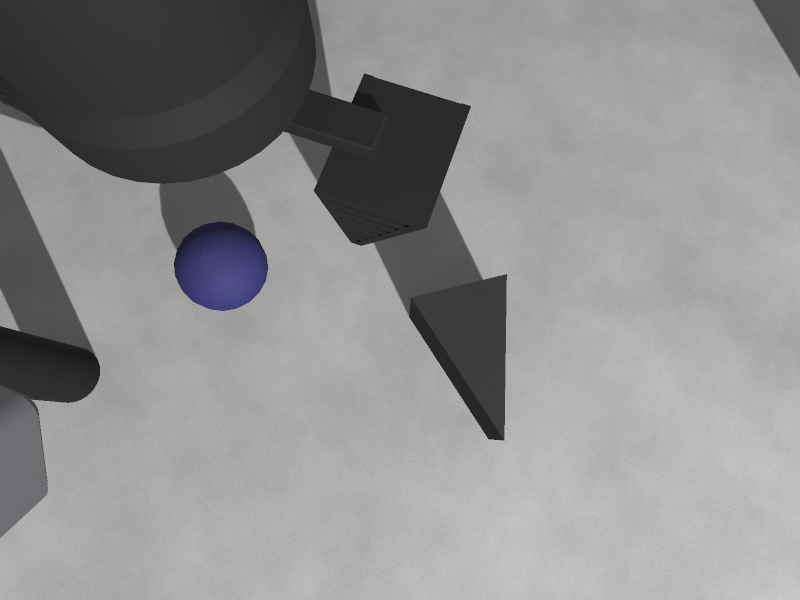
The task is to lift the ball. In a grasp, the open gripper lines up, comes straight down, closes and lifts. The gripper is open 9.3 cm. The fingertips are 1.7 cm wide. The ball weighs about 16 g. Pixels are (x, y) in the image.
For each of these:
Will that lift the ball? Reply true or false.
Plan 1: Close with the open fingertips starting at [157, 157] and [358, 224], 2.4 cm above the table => false
